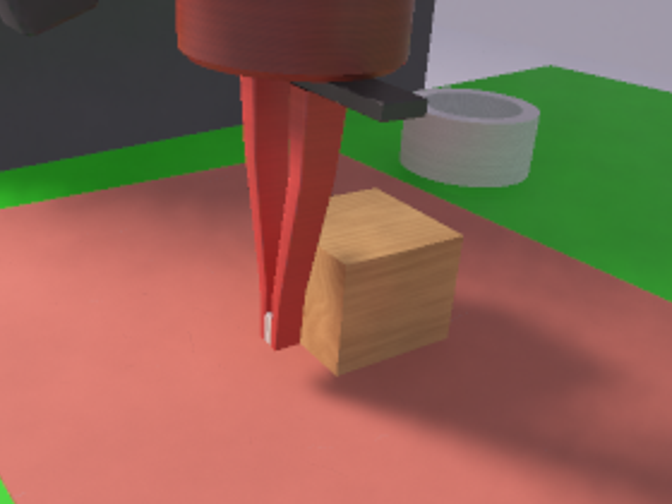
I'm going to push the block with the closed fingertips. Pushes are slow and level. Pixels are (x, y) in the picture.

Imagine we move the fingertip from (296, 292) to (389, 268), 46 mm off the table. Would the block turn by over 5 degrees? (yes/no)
yes
